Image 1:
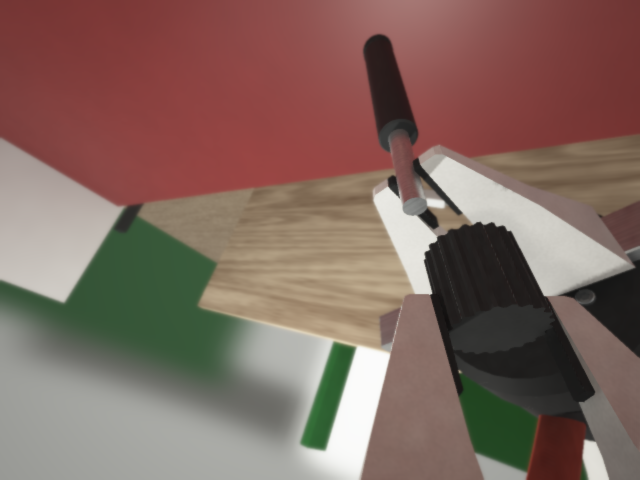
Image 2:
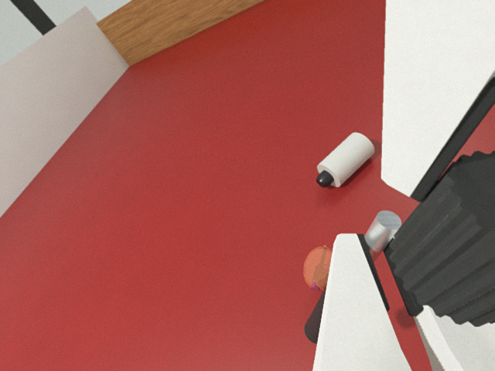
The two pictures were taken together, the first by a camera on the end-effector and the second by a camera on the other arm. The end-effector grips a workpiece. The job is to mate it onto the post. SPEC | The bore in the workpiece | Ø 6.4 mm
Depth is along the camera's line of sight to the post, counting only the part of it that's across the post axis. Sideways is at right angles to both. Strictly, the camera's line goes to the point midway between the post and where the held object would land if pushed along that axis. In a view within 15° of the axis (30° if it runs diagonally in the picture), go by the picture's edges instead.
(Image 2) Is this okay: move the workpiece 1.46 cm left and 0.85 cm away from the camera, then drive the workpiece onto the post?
Yes. It's already straight, so go ahead.

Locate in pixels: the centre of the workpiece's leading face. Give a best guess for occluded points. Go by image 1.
(468, 252)

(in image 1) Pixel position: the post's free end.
(414, 206)

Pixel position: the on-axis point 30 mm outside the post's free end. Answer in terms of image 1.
(440, 316)

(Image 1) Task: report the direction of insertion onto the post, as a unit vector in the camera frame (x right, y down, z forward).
[0.01, -0.75, 0.66]

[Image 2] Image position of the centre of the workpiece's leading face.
(445, 268)

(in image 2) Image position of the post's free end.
(389, 219)

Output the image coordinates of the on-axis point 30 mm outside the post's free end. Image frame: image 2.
(453, 121)

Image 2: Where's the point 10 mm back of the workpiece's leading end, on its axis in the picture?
(478, 242)

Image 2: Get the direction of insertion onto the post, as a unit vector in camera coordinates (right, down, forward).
[-0.01, 0.68, 0.74]

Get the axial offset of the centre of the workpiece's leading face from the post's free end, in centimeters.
0.64

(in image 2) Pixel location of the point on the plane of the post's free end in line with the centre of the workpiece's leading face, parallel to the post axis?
(430, 281)

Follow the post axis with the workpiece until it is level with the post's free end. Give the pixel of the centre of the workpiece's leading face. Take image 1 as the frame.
(461, 233)

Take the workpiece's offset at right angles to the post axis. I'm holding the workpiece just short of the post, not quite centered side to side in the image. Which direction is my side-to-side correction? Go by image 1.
Leftward.

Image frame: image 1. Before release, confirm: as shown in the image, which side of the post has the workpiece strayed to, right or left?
Right

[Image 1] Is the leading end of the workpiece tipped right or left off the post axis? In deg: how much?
1.4 degrees left
